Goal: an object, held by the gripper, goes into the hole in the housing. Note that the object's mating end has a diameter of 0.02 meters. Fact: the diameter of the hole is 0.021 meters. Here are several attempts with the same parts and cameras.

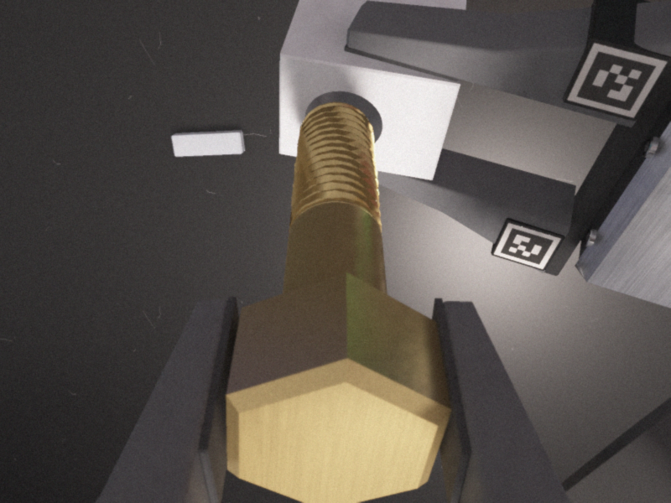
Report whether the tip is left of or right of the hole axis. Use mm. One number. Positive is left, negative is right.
+1.3

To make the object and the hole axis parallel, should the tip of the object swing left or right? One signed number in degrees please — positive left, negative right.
-6

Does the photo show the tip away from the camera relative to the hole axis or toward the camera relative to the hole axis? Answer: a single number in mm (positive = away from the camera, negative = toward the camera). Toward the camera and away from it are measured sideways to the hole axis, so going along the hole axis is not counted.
+1.2

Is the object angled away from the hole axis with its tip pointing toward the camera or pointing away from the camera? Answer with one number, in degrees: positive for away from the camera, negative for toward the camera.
+16

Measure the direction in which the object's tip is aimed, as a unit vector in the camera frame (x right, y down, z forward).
[0.00, -0.62, 0.78]

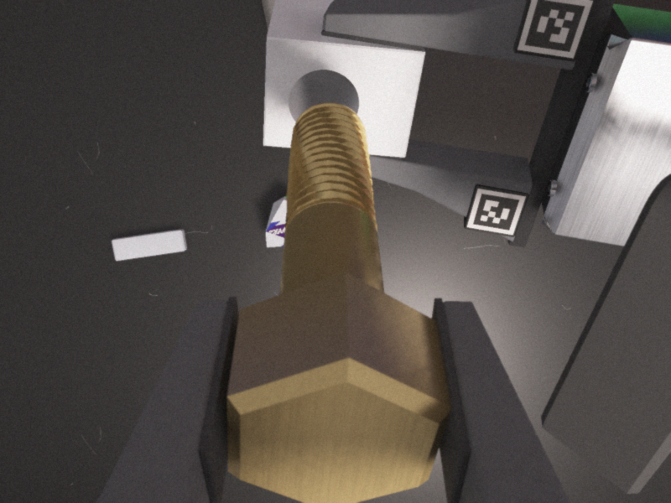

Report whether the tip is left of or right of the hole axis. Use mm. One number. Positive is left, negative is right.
-1.5

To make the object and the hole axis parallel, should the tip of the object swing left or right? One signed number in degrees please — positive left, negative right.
-1

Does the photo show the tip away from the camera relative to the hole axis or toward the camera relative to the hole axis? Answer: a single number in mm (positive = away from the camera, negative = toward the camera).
-2.1

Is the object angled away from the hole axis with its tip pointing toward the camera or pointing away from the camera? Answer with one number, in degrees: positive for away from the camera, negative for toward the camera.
0

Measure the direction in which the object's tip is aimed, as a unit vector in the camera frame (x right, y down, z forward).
[-0.02, -0.62, 0.78]

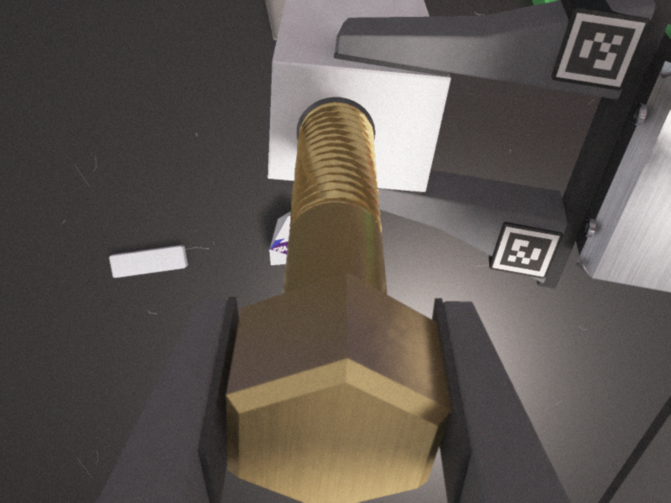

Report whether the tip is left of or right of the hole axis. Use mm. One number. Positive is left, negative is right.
0.0

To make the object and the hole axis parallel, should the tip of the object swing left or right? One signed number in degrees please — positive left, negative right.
0

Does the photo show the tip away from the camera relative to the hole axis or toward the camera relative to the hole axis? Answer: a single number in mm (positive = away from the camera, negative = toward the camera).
0.0

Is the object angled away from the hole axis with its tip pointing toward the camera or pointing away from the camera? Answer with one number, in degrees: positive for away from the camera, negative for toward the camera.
0

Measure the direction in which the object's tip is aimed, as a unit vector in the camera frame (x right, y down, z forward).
[0.00, -0.62, 0.78]

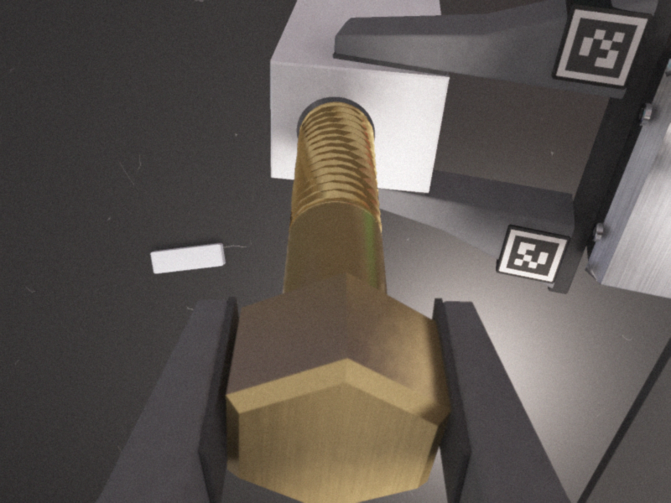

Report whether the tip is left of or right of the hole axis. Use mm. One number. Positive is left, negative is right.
-0.1

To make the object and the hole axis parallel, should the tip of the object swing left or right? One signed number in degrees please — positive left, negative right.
-5

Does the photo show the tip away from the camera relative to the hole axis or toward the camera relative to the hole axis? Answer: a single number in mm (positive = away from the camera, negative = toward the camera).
-0.2

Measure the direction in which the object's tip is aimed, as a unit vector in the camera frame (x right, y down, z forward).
[0.00, -0.62, 0.78]

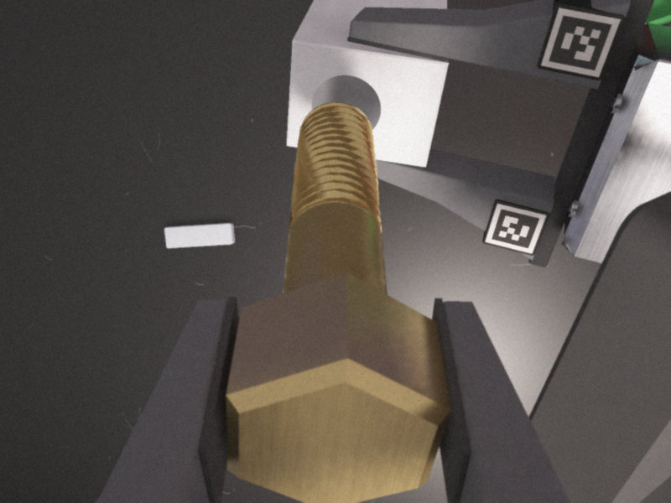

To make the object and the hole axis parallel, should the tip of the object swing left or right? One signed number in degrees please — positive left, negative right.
-7

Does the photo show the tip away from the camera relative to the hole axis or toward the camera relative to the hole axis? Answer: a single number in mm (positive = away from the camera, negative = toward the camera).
-4.3

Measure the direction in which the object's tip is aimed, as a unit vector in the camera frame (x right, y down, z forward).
[0.00, -0.62, 0.78]

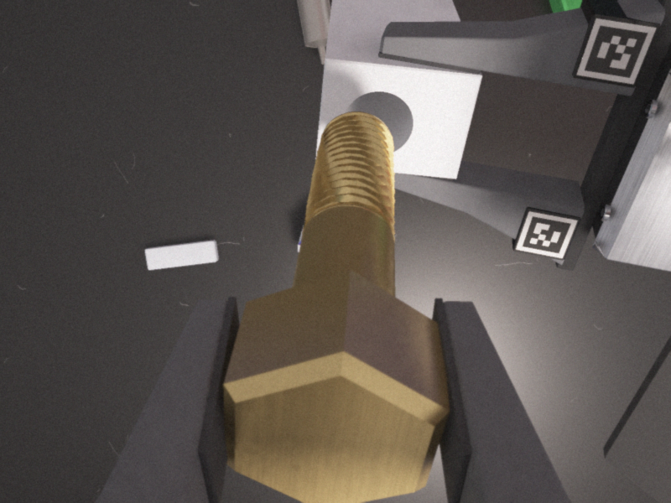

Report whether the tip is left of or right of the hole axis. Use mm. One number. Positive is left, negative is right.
+6.2

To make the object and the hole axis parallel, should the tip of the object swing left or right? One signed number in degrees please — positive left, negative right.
+2

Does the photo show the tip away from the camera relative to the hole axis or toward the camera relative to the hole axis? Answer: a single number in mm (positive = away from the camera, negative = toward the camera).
-4.9

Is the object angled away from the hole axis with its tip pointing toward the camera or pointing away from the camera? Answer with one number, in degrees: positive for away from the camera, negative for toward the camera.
+1

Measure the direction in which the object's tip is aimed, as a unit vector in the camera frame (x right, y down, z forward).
[0.07, -0.59, 0.80]

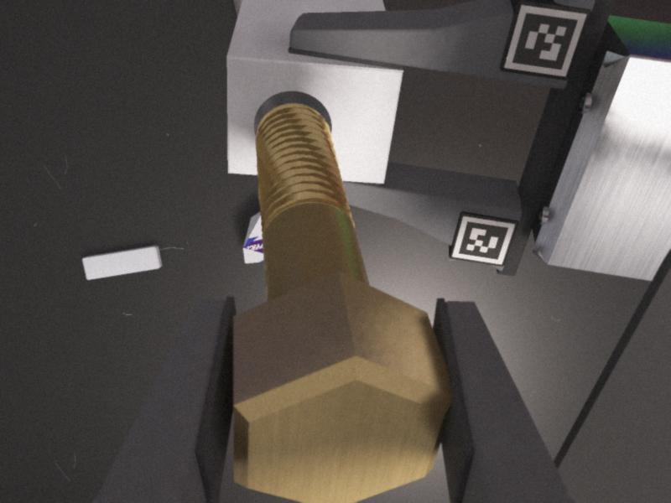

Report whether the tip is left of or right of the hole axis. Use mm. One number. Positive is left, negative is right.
0.0

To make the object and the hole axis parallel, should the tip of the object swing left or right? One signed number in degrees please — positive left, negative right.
-6

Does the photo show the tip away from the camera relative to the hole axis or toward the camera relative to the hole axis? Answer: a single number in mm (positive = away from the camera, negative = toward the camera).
+0.2

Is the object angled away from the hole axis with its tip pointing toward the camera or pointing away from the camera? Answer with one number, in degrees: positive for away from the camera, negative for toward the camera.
+1

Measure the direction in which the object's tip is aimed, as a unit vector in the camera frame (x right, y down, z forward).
[-0.13, -0.62, 0.78]

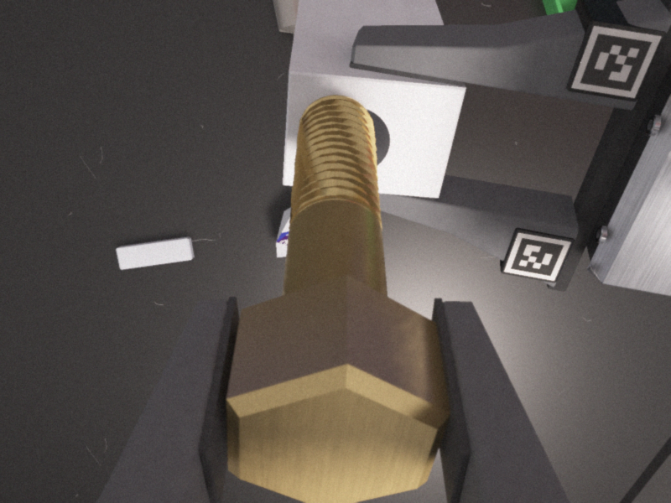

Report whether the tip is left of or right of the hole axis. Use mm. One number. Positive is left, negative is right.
+3.9

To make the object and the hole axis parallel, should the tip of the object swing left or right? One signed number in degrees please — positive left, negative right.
0

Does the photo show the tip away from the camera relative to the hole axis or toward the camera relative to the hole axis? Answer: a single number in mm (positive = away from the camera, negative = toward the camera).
-4.5

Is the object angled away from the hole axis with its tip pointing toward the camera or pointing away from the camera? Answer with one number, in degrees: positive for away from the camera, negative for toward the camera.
0

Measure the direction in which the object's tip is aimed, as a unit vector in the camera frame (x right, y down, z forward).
[0.00, -0.64, 0.77]
